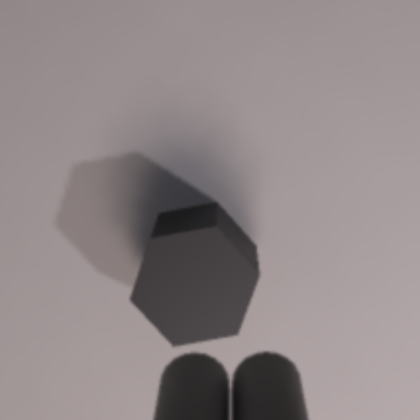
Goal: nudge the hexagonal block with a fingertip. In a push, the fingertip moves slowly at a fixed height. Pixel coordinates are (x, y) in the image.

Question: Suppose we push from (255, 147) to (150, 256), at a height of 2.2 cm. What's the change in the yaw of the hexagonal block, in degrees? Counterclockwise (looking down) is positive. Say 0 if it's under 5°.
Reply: 49
